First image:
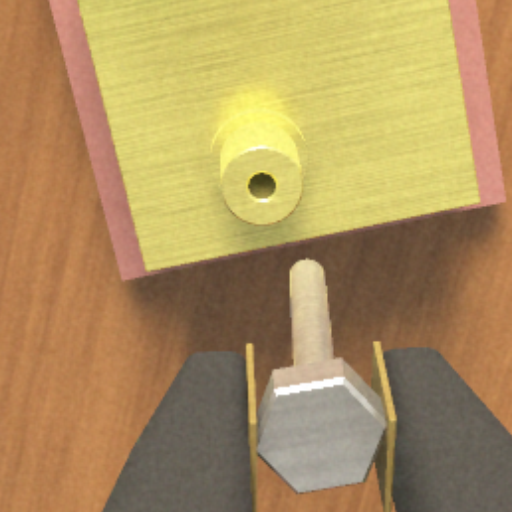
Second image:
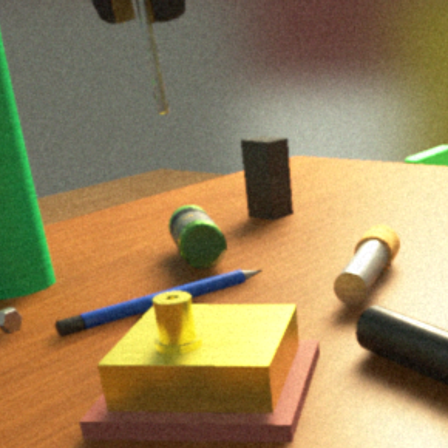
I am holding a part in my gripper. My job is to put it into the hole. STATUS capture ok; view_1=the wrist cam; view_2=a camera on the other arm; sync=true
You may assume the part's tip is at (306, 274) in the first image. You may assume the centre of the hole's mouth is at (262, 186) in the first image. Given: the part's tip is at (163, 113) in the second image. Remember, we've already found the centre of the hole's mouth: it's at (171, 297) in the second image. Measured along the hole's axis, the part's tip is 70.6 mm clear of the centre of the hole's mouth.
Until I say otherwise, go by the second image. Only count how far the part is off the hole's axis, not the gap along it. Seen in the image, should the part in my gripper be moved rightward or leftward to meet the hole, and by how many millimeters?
Leftward, 8.0 mm

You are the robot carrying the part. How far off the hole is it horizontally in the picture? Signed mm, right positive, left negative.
+8.0 mm

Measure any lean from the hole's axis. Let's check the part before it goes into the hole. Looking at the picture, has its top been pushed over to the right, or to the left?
Left

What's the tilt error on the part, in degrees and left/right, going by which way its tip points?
2° right

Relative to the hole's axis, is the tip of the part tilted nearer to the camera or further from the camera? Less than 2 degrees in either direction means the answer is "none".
none

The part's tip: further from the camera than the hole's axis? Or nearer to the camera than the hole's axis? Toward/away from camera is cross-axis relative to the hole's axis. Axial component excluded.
further

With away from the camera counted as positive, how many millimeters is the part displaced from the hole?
6.2 mm

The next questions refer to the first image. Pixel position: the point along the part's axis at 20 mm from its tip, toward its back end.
(311, 337)

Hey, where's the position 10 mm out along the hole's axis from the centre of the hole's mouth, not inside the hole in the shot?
(264, 203)

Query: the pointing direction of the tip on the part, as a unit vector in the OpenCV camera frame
[0.00, -0.35, 0.94]

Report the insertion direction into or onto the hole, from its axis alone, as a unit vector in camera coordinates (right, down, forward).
[-0.03, -0.33, 0.94]

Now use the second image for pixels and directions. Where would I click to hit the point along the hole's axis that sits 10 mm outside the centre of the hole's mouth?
(167, 274)

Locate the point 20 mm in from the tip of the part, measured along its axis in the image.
(152, 55)

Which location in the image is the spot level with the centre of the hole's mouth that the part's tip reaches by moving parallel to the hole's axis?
(190, 290)

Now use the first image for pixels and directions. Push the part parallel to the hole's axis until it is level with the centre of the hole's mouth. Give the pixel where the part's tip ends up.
(281, 138)

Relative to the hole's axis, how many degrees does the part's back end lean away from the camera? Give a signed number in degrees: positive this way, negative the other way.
1

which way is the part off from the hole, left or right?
right
